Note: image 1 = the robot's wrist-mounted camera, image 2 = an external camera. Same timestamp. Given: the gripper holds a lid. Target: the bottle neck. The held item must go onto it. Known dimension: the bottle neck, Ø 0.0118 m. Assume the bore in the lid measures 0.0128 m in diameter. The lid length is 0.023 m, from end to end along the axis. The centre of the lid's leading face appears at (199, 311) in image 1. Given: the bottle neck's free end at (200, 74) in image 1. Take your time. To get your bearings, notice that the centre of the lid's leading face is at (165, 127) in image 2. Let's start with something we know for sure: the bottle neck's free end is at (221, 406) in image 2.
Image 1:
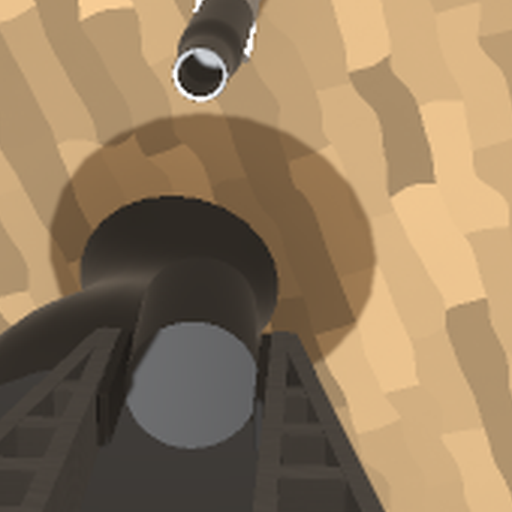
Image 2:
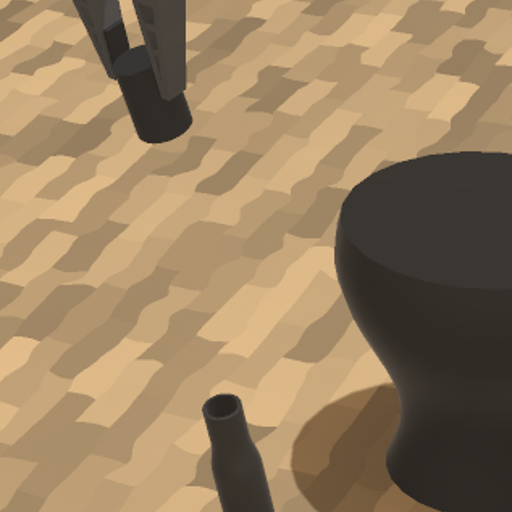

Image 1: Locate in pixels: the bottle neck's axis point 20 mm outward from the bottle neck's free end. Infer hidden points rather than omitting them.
(189, 99)
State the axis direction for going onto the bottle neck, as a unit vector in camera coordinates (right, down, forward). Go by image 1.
[0.03, -0.21, 0.98]
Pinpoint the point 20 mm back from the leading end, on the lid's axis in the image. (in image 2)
(143, 67)
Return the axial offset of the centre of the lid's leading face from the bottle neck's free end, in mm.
88.7 mm
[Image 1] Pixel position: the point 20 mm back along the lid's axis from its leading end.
(193, 375)
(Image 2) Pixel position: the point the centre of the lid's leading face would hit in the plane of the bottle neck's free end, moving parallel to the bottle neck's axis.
(227, 373)
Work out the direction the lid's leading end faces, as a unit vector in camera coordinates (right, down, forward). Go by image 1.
[-0.04, -0.15, 0.99]
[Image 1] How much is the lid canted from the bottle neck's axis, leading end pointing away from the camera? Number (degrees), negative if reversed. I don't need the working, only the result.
4
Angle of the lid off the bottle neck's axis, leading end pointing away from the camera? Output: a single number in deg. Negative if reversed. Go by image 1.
4
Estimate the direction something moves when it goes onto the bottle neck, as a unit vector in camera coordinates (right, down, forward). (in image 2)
[0.20, 0.83, 0.52]
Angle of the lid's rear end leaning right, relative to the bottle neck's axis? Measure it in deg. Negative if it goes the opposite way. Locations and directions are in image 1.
3
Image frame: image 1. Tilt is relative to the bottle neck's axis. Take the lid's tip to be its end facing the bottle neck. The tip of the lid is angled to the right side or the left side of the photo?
It is angled to the left side.
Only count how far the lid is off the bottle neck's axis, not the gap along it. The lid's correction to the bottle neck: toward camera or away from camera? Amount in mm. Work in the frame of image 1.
Toward camera, 8.0 mm.
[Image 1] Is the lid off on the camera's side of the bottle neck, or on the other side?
the other side
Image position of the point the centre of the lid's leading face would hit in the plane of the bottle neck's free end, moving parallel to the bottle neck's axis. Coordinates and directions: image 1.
(243, 127)
